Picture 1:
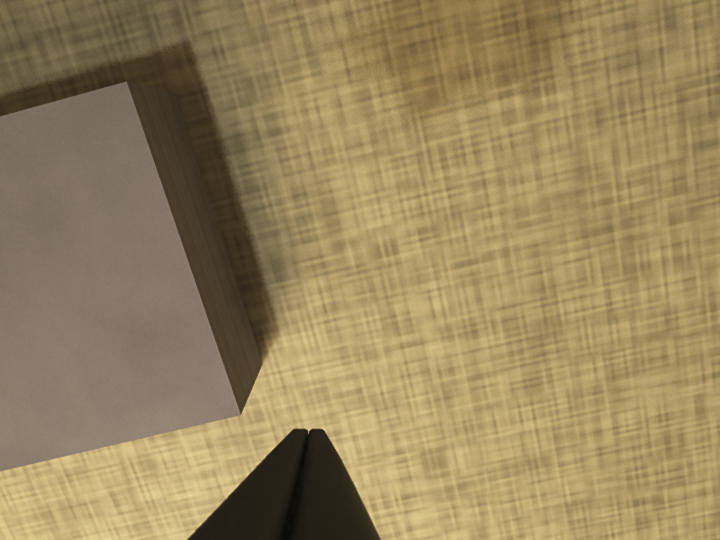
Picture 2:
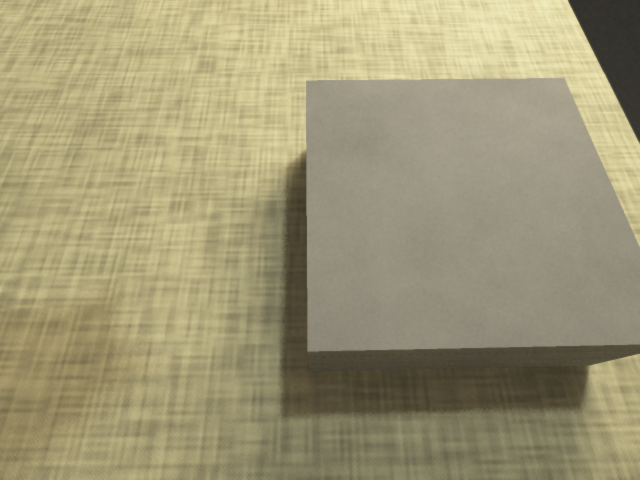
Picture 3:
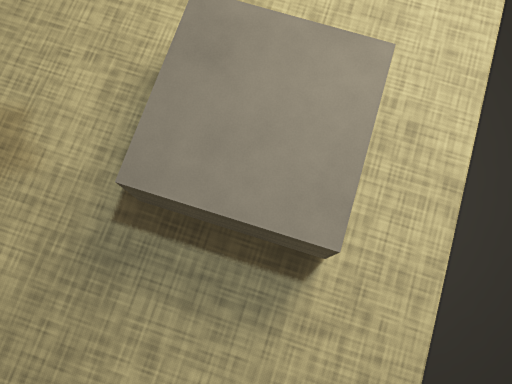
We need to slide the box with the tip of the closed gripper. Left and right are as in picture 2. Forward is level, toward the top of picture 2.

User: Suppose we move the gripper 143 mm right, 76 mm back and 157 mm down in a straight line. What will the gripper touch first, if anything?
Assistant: The box
